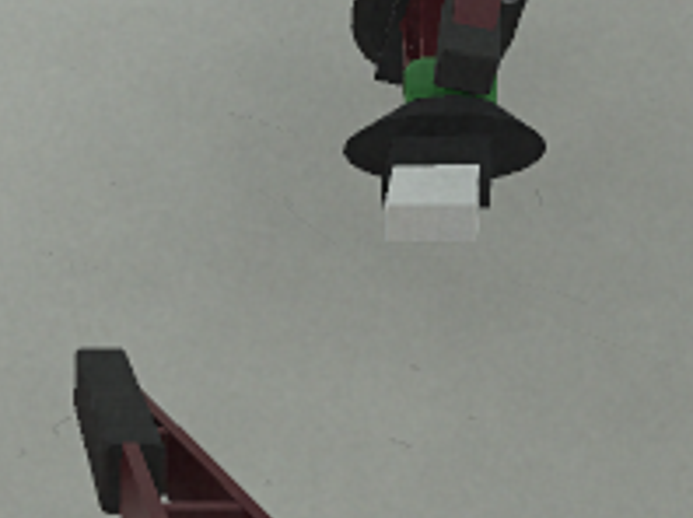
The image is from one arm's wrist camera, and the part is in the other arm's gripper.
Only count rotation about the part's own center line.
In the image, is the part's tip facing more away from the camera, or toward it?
Toward

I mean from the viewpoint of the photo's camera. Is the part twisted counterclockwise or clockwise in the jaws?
Counterclockwise
